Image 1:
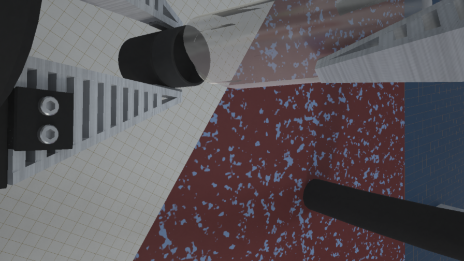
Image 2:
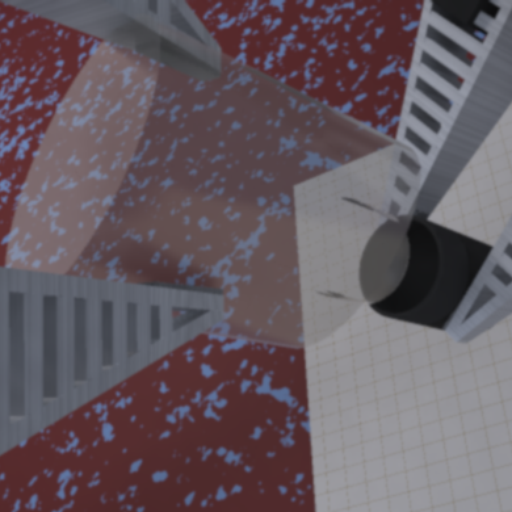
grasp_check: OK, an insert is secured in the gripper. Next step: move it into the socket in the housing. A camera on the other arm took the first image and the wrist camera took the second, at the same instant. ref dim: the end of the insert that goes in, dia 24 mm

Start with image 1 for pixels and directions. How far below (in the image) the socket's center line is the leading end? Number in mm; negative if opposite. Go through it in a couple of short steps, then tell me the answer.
Leading end at x=209, y=57, socket at x=192, y=55
Gap along the axis ≈ 9.0 mm
Pushed straight in, it lands at x=193, y=59
Its miss has a component of 3.8 px toward the bottom of the picture
Scale that way ≈ 2.24 px/mm
Offset = 3.8 / 2.24 = 1.7 mm
Answer: 1.7

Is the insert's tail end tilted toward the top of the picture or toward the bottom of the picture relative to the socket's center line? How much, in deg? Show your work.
Leading end at x=209, y=57
50 mm back along its center line: x=319, y=40
If it were straight, that would be at x=319, y=40
The difference has a component of 0.1 px toward the bottom of the picture
At about 2.86 px/mm, that's 0.1 / 2.86 = 0.0 mm
Its tail end leans asin(0.0 / 50) = 0° that way
Answer: 0°
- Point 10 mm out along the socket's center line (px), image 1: x=209, y=53
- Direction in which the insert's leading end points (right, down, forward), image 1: [-0.83, 0.00, 0.56]
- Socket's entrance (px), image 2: x=399, y=265
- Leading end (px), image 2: x=372, y=258
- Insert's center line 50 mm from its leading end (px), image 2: x=222, y=211
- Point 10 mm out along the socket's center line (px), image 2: x=375, y=258
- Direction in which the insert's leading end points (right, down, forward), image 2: [0.64, 0.13, 0.76]
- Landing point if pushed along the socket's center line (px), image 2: x=394, y=264
